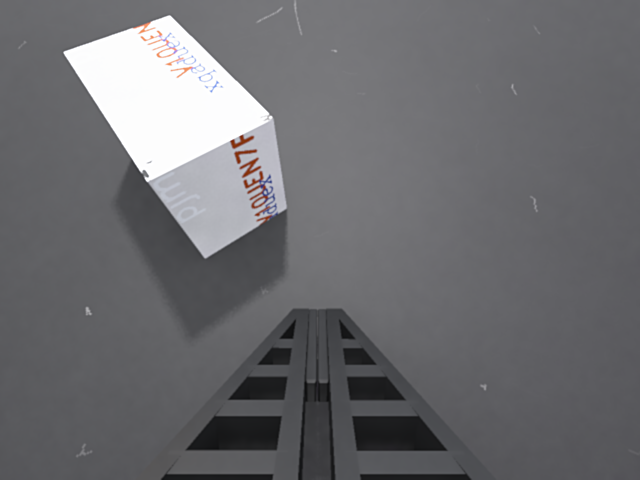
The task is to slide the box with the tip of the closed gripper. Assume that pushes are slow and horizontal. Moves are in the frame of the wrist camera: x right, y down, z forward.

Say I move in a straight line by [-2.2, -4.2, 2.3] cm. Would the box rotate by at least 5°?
Yes
